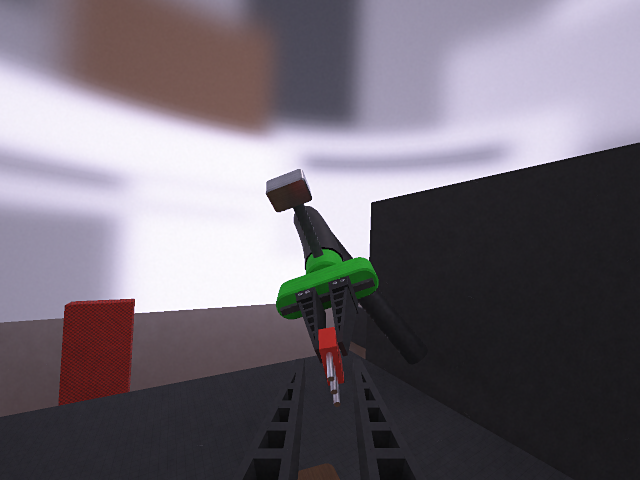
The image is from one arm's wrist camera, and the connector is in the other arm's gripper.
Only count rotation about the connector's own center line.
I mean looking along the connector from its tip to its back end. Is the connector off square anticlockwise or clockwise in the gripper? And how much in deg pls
clockwise, 9°
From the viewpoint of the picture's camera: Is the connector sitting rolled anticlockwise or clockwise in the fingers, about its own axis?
clockwise
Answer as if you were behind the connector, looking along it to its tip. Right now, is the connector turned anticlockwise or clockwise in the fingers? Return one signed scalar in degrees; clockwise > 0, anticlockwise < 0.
-9
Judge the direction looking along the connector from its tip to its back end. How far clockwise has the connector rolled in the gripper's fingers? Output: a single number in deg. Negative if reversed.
9
